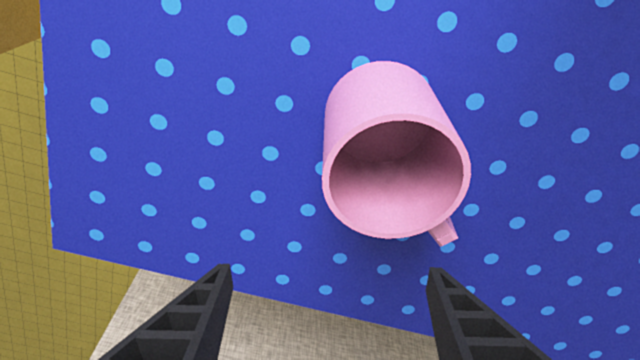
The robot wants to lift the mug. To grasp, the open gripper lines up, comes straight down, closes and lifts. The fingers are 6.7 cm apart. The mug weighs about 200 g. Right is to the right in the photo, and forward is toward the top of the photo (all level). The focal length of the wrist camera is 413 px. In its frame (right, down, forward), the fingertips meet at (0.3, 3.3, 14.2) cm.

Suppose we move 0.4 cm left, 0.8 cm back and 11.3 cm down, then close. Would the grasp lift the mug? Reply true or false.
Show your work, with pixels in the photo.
Open fingertips: (266, 145) and (380, 146)
Their height above the table: 5.2 cm
Way in: clear.
The fingers overlap it by 3.3 cm from their tips.
Width at the pads: 0.5 cm
Once gripped, the pads press on it about 10° from head-on.
Weight: about 200 g
Center of mass: (390, 146), 4.1 cm horizontally from the middle of where it's gripped
The pads can hold that.
Answer: true

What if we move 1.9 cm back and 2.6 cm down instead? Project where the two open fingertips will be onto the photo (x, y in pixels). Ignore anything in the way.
(249, 263) and (409, 266)

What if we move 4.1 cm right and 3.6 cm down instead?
(348, 214) and (511, 217)
